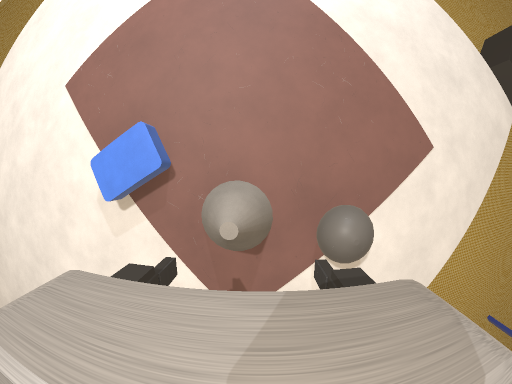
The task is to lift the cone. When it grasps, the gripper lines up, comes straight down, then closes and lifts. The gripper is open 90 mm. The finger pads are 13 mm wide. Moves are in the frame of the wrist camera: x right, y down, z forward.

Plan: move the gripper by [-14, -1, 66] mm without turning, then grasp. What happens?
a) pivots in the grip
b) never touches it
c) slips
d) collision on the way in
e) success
c

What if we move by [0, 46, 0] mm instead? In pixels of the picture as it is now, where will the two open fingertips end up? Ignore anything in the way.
[183, 323] and [309, 327]

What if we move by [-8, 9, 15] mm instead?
[174, 270] and [297, 273]
